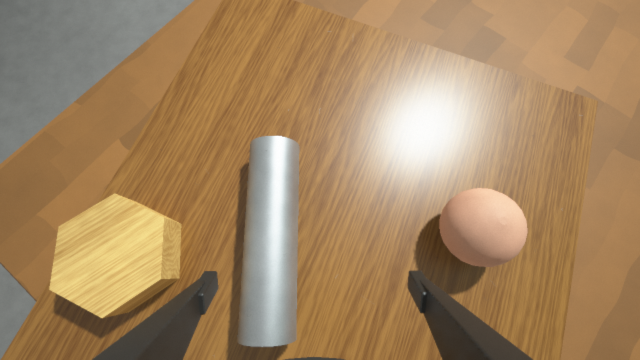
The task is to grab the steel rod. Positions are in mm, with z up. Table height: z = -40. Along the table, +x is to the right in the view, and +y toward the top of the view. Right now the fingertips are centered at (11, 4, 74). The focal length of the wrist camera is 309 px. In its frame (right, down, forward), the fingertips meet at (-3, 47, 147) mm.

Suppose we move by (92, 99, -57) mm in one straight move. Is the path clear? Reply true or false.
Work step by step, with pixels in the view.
Path of the gripper's tip: (313, 279) to (437, 138)
Height above the table: 114 mm to 57 mm
Nothing is in the way.
Answer: true

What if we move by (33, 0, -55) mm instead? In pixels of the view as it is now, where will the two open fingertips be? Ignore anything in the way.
(294, 277) and (433, 277)

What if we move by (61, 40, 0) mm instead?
(345, 197) and (519, 197)

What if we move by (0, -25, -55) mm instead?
(240, 319) and (385, 319)

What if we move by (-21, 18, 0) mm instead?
(179, 240) and (363, 240)
